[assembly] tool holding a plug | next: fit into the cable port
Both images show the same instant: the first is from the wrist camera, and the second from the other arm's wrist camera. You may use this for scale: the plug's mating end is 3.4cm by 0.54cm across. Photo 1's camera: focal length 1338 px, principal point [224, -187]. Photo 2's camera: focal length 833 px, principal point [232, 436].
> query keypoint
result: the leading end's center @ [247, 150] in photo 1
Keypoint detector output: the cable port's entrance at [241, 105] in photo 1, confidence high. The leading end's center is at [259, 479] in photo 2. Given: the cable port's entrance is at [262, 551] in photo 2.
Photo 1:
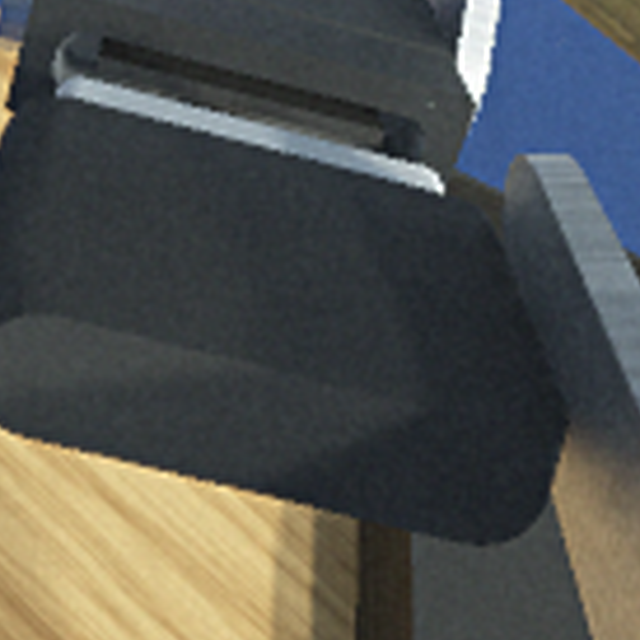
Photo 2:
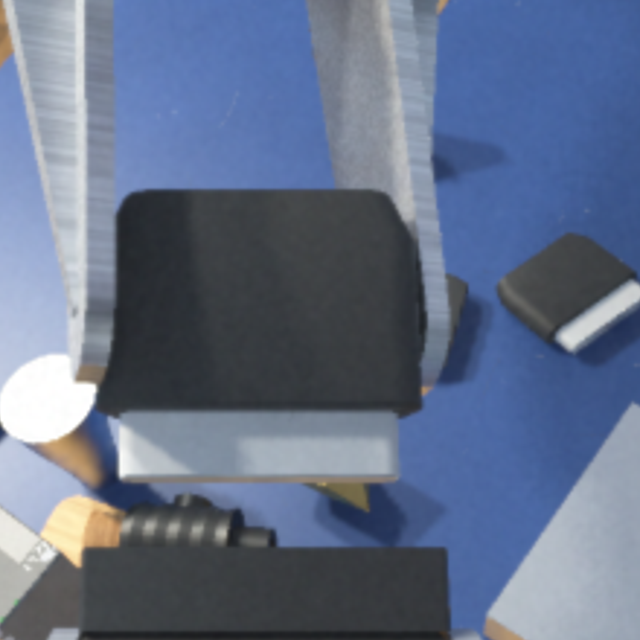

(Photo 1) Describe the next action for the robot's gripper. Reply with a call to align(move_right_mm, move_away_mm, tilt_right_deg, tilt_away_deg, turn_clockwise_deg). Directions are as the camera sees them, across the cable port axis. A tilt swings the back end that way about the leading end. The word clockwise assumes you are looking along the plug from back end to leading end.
align(-0.3, -0.1, 0, 0, 0)
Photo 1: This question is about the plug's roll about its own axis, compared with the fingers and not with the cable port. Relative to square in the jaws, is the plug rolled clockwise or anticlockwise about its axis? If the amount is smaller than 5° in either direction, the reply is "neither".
Clockwise
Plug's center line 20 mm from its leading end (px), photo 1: [255, 280]
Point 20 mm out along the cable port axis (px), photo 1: [247, 218]
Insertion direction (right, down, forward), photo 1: [-0.01, -0.22, 0.98]
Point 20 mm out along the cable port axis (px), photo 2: [261, 389]
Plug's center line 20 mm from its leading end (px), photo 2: [258, 322]
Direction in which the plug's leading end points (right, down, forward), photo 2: [0.00, 0.98, -0.19]
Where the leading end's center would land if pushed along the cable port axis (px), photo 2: [259, 551]
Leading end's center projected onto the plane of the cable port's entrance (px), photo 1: [244, 106]
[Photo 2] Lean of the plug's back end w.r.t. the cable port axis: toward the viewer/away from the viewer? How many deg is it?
0°
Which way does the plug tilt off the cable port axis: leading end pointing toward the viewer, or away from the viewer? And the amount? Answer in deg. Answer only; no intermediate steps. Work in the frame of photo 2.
0°
